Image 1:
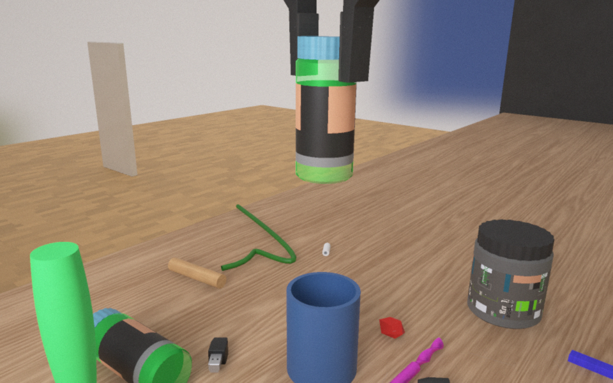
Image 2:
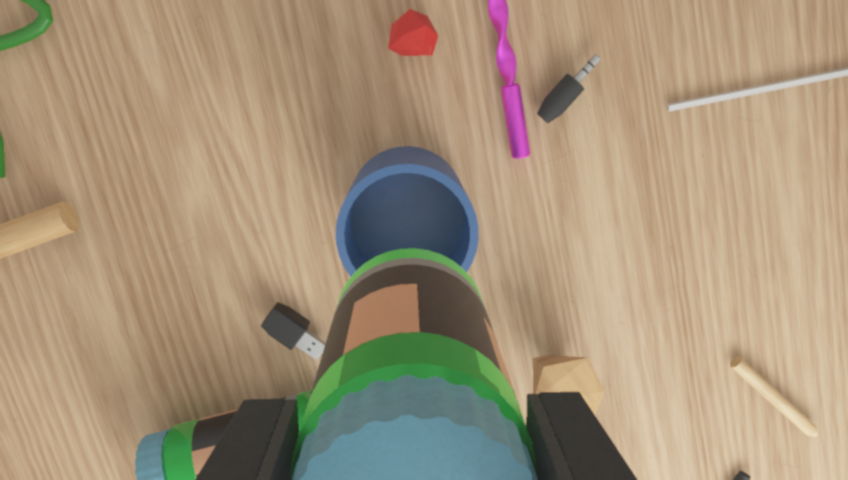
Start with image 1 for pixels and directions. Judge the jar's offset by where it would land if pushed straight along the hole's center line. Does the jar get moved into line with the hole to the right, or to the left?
right

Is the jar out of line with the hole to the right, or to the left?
left

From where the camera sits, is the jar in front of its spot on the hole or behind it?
in front

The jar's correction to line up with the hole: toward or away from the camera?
Away
